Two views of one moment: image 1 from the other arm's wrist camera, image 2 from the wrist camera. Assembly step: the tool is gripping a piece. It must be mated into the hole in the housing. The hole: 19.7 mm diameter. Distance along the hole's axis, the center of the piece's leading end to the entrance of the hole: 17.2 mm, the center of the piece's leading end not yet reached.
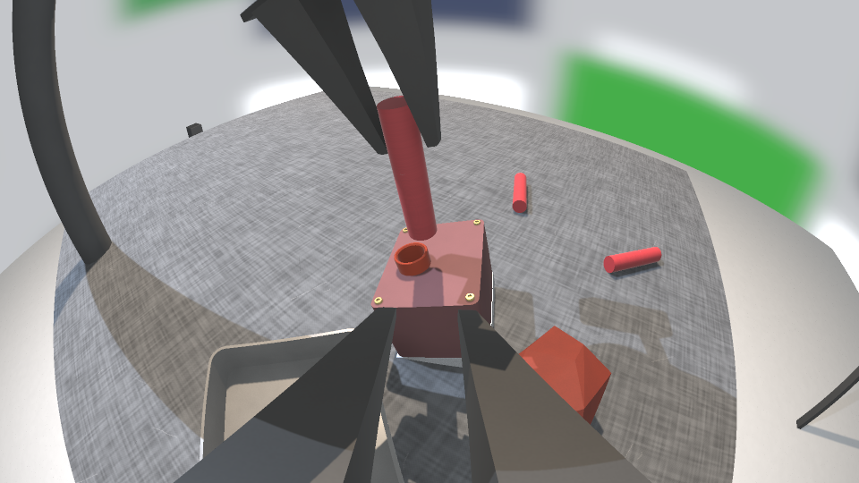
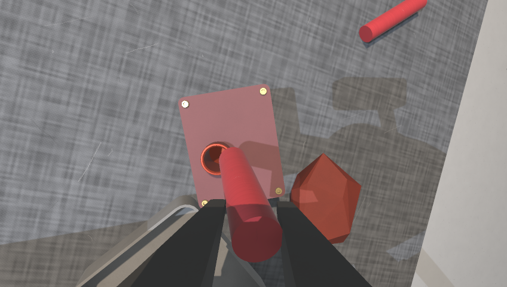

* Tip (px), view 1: [422, 230]
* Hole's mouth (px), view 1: [410, 252]
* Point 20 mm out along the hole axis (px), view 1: [402, 229]
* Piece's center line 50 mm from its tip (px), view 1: [408, 166]
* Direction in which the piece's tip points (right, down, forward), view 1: [0.14, 0.70, 0.70]
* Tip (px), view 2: [232, 160]
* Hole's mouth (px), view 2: [216, 159]
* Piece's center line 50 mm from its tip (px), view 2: [243, 192]
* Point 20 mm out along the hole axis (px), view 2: [213, 165]
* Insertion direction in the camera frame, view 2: [-0.03, -0.14, 0.99]
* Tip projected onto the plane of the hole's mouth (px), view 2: [234, 155]
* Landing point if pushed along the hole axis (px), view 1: [428, 250]
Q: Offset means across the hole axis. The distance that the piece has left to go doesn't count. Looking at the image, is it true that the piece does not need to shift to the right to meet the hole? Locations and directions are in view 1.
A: Yes
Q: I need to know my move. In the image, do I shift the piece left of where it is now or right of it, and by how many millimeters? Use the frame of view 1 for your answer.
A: Left of it, 12.7 mm
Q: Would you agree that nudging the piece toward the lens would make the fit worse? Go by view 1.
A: Yes
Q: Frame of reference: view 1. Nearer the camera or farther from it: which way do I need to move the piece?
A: Farther from it.
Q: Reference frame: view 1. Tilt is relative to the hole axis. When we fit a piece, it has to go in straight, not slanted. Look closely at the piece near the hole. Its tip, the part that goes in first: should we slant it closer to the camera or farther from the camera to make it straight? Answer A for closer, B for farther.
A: A
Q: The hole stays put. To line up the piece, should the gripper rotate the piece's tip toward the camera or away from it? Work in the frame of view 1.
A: Rotate the tip 10.9° toward the camera.
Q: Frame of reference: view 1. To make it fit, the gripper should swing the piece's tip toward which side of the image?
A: Right
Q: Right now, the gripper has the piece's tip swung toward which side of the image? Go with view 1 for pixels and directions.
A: Left
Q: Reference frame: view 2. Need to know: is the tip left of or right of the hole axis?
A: Right
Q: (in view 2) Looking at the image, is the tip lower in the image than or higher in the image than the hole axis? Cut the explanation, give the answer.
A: Higher
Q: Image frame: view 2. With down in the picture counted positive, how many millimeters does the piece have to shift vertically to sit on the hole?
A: 2.9 mm
